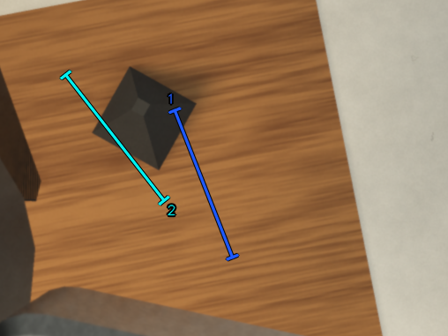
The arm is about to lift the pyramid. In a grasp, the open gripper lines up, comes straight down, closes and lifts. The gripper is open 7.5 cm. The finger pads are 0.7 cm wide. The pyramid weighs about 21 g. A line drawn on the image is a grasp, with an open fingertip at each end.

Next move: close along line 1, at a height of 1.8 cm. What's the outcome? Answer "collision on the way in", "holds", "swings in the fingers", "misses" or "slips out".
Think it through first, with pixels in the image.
Open fingertips: (174, 110) and (232, 257)
Way in: a finger hits the pyramid at (165, 104).
Answer: collision on the way in
